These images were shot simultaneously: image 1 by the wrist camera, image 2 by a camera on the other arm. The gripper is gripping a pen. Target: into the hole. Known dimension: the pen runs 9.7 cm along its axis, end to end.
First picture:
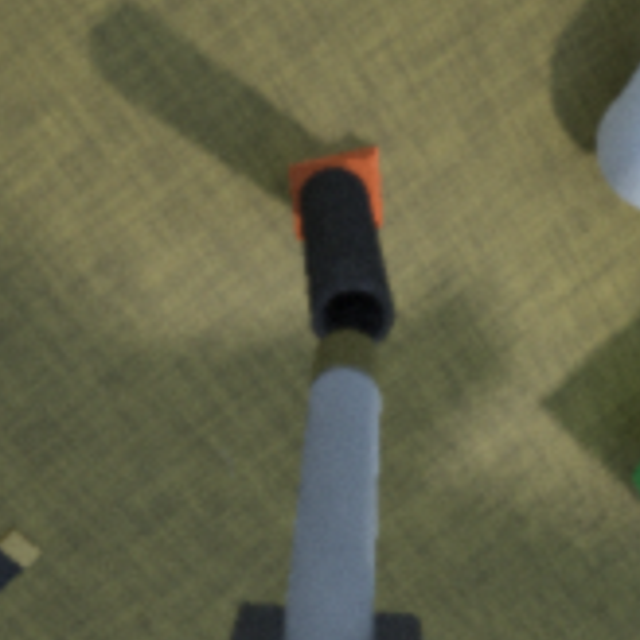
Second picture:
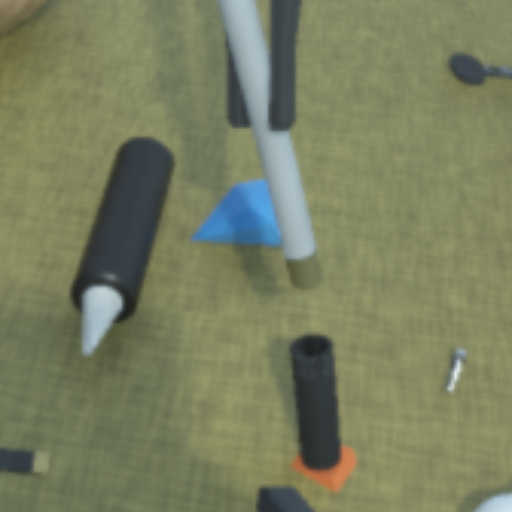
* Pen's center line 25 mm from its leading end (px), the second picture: x=286, y=196
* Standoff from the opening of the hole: 16.3 mm
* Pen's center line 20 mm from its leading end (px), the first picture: x=340, y=450
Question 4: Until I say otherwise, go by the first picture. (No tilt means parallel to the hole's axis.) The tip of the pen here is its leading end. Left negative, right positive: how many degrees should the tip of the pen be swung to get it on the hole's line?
-6°
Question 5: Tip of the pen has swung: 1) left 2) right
2
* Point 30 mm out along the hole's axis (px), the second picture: x=300, y=246
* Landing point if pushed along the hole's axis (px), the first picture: x=338, y=292
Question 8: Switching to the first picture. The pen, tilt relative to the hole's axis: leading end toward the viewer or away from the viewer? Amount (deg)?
0 degrees
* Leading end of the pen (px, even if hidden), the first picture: x=347, y=355
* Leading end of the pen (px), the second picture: x=307, y=283
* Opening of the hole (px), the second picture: x=311, y=345
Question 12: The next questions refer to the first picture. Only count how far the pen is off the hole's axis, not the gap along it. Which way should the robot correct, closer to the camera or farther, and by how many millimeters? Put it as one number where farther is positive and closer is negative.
+4.0 mm
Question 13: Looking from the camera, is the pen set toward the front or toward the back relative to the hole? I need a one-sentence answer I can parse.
It is set toward the front.
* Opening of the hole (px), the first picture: x=352, y=317
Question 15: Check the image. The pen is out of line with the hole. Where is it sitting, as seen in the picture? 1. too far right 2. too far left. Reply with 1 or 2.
2
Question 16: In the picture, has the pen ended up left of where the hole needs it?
Yes
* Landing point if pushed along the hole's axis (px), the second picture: x=312, y=335
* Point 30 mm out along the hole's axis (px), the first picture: x=372, y=443
